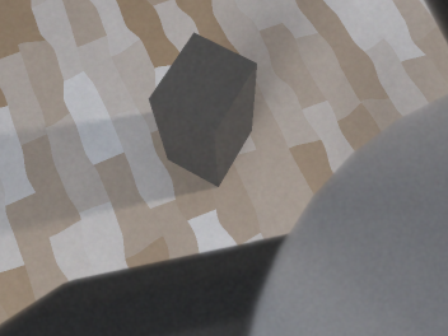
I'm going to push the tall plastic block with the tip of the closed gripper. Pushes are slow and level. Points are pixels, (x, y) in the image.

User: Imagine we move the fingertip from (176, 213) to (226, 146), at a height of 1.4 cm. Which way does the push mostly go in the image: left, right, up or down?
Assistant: up

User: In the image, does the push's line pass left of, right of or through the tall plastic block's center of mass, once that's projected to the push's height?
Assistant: Right of it

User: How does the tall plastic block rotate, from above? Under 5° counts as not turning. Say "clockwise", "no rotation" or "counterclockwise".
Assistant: counterclockwise
